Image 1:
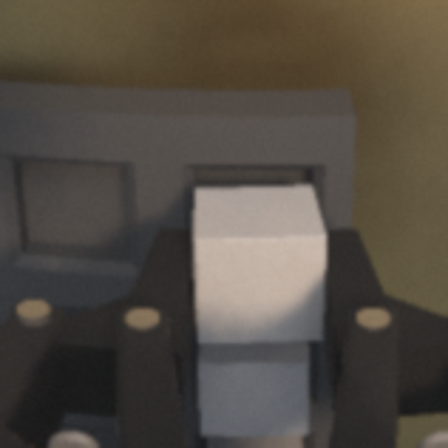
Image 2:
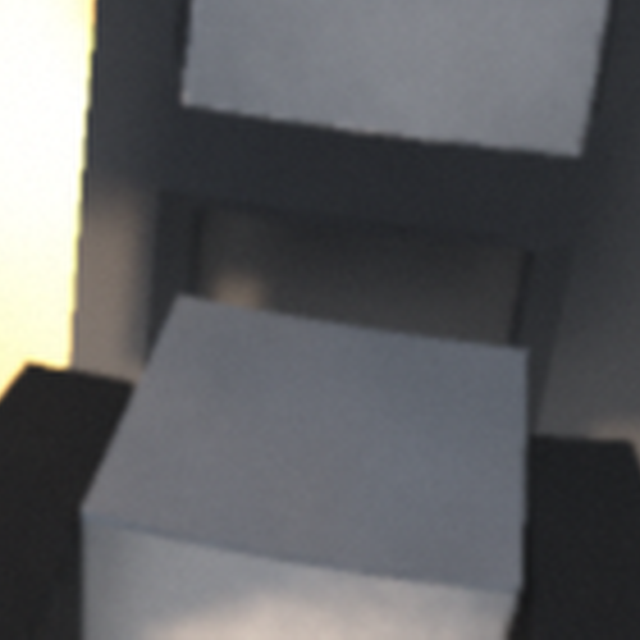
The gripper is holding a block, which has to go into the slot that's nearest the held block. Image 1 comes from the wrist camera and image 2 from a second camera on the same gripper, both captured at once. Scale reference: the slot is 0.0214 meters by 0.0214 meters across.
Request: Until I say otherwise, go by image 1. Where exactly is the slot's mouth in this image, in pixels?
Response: x=254, y=224

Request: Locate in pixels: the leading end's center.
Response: x=254, y=236

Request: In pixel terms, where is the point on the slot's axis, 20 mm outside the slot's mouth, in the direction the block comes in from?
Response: x=253, y=284

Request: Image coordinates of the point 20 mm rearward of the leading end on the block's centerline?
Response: x=260, y=292

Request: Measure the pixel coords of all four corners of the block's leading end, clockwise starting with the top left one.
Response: x=195, y=187, x=311, y=185, x=310, y=281, x=198, y=283

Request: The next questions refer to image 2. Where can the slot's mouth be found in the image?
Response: x=342, y=386

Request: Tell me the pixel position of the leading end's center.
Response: x=333, y=449

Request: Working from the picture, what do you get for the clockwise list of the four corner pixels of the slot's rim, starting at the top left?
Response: x=188, y=220, x=538, y=266, x=484, y=525, x=164, y=483

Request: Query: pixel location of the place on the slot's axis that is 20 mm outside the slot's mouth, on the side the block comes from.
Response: x=316, y=586

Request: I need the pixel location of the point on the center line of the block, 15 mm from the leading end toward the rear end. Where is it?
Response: x=294, y=619

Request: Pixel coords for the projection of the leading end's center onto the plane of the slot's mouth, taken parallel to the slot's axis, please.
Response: x=340, y=397

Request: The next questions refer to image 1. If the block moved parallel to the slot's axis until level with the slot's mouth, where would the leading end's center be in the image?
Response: x=254, y=220

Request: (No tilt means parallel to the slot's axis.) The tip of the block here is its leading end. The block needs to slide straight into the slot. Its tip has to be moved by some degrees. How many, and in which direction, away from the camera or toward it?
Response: 4 degrees, toward the camera.

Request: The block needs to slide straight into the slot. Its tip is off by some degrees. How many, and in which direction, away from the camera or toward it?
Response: 4 degrees, away from the camera.

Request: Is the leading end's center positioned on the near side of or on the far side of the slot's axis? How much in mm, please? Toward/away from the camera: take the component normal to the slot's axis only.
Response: Near side, 1.0 mm

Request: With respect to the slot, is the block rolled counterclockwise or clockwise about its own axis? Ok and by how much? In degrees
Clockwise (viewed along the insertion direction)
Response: 0°

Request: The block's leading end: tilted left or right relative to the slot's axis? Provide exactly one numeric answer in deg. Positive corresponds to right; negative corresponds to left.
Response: -3
